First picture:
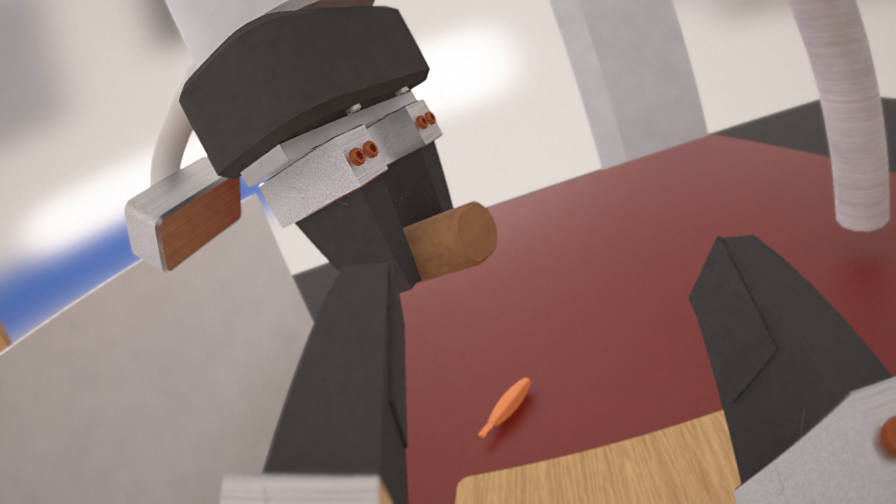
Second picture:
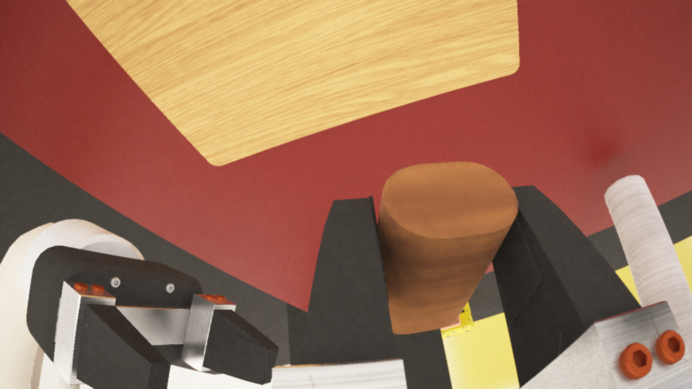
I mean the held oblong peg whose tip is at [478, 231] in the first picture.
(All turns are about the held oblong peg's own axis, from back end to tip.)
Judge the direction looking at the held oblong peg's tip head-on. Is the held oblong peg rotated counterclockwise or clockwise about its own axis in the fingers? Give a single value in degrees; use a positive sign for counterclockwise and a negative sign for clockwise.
-5
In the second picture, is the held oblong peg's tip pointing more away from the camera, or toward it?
Away
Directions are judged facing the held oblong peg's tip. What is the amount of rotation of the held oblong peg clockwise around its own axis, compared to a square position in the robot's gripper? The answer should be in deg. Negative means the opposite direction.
5
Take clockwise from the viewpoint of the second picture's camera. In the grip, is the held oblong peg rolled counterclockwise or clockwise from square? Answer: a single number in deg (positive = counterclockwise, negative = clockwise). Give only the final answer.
5
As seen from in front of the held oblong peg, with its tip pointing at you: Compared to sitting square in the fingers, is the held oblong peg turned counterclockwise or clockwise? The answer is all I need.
Clockwise
